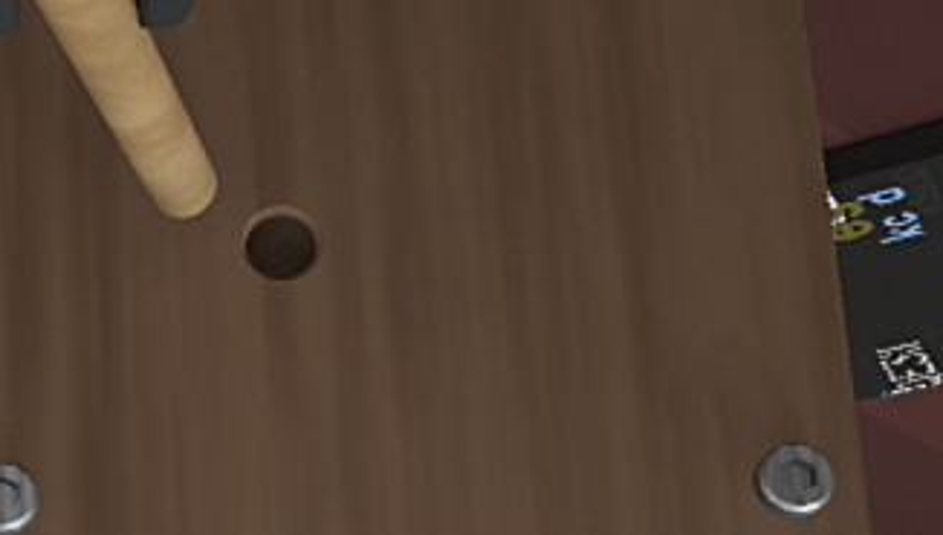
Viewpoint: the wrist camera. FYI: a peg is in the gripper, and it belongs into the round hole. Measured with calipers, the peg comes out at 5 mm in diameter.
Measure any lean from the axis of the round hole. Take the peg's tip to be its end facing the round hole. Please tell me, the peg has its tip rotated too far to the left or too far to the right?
Too far to the right.

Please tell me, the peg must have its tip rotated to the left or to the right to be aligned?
To the left.

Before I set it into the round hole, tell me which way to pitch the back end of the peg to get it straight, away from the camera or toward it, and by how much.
Away from the camera by 14°

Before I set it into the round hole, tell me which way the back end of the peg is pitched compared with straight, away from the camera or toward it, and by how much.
Toward the camera by 14°

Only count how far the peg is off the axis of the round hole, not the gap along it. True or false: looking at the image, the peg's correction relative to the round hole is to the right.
True

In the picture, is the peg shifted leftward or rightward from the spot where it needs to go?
It's shifted leftward.

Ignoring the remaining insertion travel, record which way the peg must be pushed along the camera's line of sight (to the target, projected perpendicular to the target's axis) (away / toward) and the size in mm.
Toward, 1.9 mm
